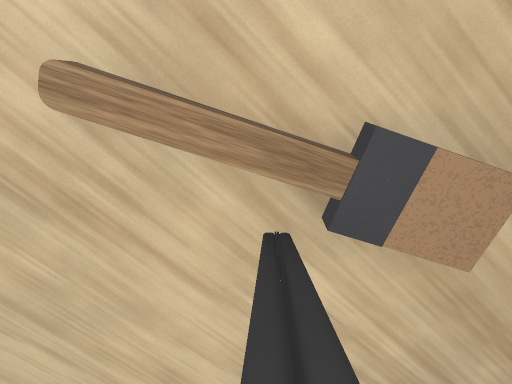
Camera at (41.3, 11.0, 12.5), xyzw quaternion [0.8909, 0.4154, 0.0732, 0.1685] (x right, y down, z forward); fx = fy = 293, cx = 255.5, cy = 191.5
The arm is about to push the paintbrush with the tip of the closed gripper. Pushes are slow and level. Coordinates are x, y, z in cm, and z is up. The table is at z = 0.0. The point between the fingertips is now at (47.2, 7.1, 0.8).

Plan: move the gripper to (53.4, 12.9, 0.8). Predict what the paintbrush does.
It slides along with almost no turn.

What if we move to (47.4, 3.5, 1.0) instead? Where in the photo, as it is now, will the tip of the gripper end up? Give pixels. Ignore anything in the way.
(221, 287)

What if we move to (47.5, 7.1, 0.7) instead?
(281, 245)
